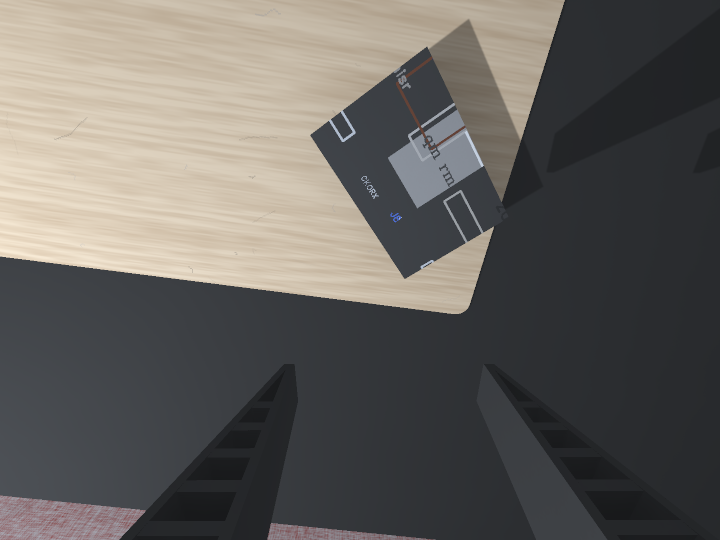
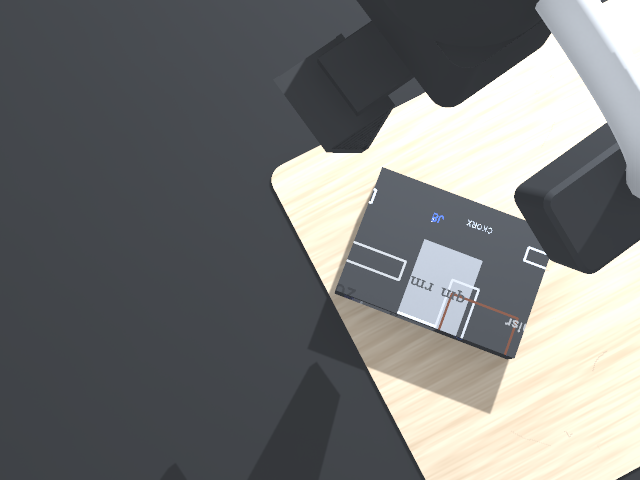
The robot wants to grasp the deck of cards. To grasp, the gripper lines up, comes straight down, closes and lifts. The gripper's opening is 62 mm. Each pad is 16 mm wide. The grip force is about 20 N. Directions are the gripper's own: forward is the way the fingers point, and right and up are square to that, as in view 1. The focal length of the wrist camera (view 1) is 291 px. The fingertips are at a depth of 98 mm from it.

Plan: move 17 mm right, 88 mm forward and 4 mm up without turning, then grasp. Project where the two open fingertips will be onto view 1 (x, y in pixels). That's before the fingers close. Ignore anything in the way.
[352, 274] and [453, 274]

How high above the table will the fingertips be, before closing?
6 mm

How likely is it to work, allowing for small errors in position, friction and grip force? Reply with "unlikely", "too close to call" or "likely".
unlikely

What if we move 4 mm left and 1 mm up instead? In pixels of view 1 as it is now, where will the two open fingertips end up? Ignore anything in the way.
[282, 379] and [467, 379]

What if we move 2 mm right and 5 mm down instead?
[304, 394] and [484, 394]

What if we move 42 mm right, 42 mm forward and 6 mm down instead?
[402, 329] and [531, 329]

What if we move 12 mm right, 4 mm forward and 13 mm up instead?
[330, 343] and [516, 343]

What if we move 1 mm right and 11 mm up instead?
[297, 355] and [488, 355]

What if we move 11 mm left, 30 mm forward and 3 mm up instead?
[283, 326] and [427, 326]

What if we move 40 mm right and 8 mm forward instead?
[411, 366] and [580, 366]
